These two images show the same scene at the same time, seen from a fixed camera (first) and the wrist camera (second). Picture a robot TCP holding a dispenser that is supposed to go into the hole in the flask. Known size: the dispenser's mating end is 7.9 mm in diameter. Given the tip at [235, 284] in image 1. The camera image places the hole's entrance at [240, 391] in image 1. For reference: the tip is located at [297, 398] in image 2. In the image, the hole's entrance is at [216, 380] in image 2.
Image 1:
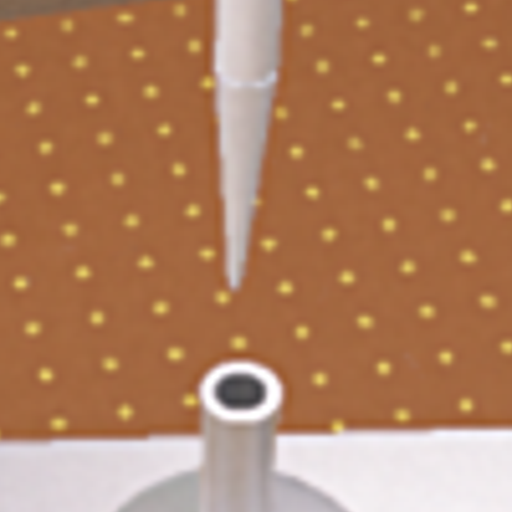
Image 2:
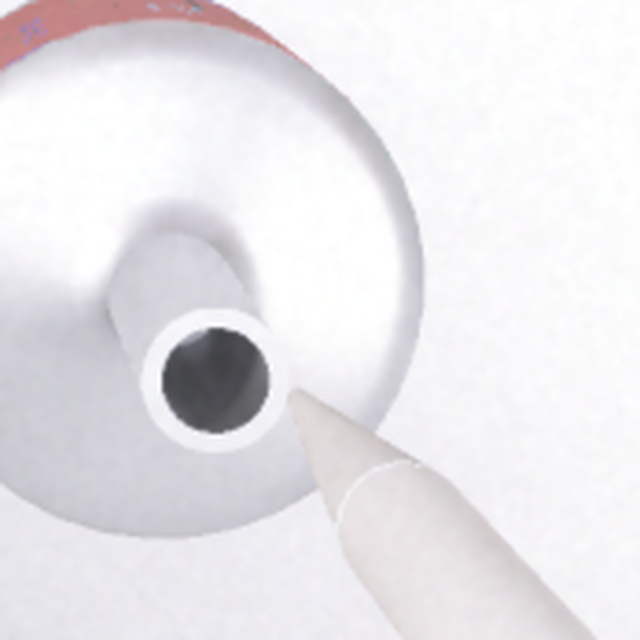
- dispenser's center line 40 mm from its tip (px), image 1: [247, 53]
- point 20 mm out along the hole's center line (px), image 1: [244, 295]
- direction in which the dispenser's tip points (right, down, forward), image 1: [-0.05, 0.65, 0.76]
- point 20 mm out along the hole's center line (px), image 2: [244, 434]
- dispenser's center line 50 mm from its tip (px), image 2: [444, 576]
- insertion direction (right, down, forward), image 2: [-0.24, -0.26, 0.93]
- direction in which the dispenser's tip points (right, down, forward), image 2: [-0.28, -0.27, 0.92]
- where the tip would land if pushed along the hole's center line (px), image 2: [268, 353]
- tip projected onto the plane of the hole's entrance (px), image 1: [232, 369]
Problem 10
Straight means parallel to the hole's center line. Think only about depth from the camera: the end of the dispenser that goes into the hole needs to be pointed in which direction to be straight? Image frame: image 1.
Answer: Away from the camera
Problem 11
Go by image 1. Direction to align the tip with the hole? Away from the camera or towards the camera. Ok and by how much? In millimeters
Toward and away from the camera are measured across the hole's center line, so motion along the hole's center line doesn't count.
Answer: towards, 4.4 mm
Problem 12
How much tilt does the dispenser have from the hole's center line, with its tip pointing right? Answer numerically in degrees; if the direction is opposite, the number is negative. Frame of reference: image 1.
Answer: -1
